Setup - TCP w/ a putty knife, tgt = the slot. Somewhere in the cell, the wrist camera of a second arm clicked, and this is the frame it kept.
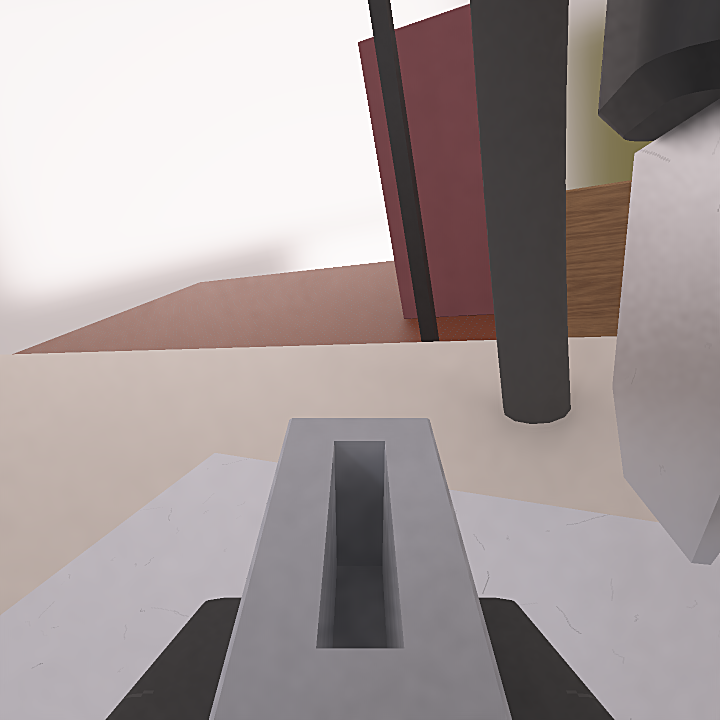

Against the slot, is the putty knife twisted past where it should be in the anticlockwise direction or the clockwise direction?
clockwise
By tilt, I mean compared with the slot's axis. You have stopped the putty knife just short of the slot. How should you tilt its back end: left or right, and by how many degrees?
Right, 4°
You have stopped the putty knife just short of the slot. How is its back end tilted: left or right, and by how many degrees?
Left, 4°
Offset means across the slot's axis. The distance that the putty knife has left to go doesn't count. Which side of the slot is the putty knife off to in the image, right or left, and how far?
Right, 24 mm
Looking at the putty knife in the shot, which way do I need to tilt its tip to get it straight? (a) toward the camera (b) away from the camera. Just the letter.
b
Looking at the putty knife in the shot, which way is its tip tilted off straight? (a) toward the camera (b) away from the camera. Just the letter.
a
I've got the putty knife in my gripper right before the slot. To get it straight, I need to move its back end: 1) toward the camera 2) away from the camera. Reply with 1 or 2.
1
